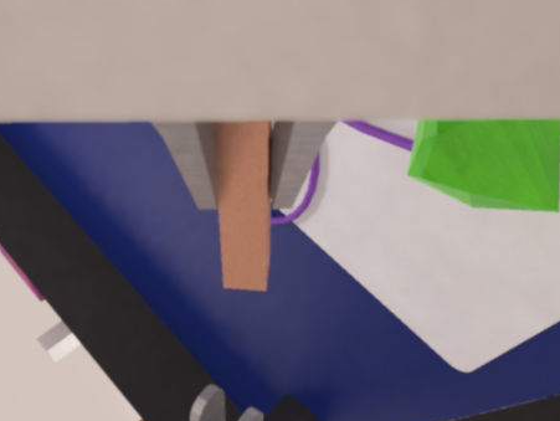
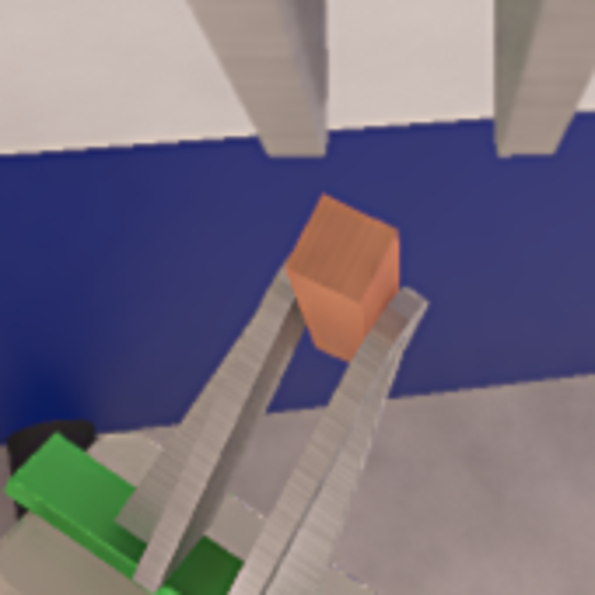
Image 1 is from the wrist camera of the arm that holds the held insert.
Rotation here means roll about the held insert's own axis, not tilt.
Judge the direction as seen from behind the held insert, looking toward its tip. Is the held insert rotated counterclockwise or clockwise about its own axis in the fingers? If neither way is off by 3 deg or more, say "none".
Clockwise
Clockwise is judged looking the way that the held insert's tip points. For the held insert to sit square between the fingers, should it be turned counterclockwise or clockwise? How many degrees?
Counterclockwise, 7 deg
